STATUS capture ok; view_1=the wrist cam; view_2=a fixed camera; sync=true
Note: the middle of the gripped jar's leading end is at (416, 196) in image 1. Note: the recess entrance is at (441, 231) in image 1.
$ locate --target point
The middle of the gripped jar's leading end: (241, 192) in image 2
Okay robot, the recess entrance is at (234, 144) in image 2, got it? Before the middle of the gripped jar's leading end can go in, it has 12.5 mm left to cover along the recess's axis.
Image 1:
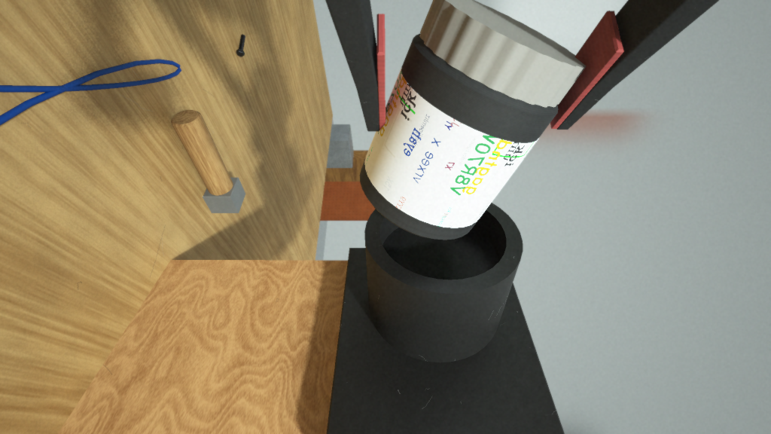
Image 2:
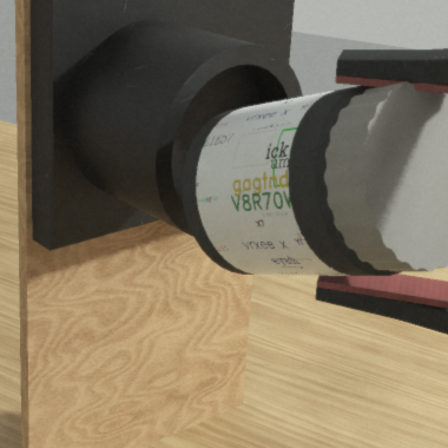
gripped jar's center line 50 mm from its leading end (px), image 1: (479, 84)
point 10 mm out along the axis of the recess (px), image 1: (444, 213)
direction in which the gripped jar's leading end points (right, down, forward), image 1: [-0.35, 0.70, 0.62]
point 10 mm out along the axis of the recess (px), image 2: (255, 152)
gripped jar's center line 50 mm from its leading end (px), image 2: (368, 180)
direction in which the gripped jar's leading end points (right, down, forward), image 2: [-0.57, 0.07, 0.82]
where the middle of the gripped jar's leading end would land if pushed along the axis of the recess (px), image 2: (214, 180)
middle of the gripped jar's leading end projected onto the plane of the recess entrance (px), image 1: (415, 220)
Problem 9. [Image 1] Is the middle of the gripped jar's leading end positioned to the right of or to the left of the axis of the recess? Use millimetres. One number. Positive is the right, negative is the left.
-12
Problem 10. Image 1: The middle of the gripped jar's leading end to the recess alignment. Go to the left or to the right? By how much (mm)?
right, 12 mm
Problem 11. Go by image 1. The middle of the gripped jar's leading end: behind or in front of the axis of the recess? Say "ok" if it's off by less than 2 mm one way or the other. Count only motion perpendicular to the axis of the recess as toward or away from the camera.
behind
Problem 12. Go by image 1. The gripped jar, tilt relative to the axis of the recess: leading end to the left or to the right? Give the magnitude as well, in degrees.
left, 21°
